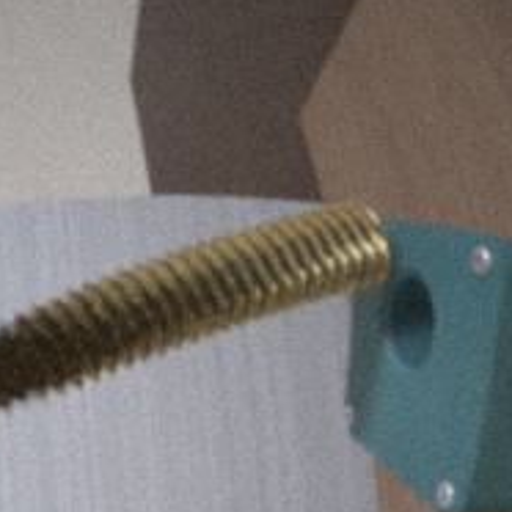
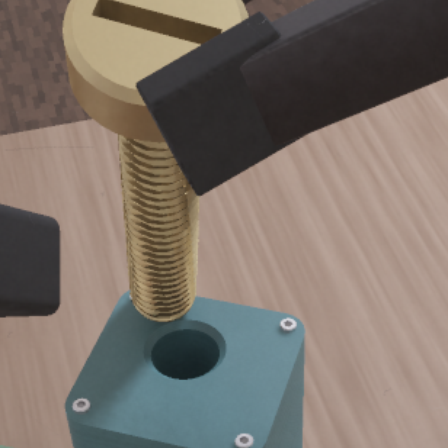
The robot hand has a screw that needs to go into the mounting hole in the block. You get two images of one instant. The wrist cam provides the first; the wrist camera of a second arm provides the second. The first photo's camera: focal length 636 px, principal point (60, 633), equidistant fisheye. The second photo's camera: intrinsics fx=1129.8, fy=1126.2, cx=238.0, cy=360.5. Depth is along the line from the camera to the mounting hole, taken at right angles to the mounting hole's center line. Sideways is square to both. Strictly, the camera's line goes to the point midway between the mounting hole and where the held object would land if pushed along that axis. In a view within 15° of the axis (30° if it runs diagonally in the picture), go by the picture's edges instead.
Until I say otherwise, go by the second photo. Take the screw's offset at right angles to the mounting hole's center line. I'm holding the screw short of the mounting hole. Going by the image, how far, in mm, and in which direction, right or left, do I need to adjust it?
4.8 mm, right
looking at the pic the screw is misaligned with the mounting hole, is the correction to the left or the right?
to the right
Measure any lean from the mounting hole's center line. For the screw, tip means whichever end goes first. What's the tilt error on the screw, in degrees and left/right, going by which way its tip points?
2° left
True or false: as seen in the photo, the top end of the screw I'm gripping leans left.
False
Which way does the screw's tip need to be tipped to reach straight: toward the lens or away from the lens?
Toward the lens, by 20°.
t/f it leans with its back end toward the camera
true
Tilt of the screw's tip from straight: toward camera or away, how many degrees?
Away, 20°
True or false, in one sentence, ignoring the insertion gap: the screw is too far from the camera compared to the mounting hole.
True, it is too far from the camera.
